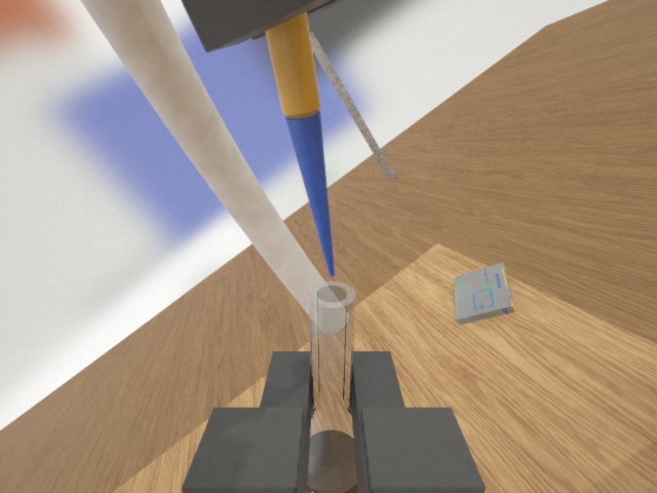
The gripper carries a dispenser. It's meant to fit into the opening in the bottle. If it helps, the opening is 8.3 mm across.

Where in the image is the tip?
(332, 275)

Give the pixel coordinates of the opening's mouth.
(332, 293)

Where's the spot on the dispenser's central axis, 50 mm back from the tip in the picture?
(291, 55)

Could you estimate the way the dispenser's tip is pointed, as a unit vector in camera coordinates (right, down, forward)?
[0.15, 0.82, 0.55]

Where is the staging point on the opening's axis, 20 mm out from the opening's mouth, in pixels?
(332, 227)

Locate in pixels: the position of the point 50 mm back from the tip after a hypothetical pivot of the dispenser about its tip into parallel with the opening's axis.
(333, 51)

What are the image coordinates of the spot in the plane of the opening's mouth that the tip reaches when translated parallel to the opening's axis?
(332, 301)

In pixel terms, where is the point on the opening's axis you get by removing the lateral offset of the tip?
(332, 267)

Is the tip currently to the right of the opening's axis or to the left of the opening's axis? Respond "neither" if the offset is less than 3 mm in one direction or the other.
neither

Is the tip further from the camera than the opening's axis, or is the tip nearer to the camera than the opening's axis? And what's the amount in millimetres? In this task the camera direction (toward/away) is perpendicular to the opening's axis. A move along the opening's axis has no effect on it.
nearer, 3.8 mm

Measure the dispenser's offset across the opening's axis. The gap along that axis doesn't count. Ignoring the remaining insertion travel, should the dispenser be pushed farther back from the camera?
Yes.

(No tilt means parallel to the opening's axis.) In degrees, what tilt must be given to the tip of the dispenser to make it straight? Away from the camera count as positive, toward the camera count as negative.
-7°

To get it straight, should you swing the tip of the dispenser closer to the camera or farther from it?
closer

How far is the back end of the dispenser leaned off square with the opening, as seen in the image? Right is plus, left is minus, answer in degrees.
-8°

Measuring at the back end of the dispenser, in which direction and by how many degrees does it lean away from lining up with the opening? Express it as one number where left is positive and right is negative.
+8°
